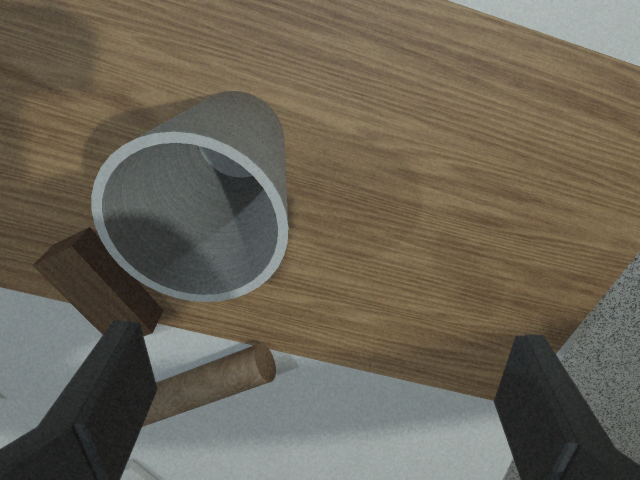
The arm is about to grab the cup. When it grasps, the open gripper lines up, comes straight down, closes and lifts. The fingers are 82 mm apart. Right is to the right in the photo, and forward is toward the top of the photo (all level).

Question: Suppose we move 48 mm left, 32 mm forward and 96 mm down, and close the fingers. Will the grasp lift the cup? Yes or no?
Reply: No

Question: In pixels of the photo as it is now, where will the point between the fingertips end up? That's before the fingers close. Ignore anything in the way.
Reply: [203, 106]

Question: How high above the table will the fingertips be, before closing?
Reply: 51 mm
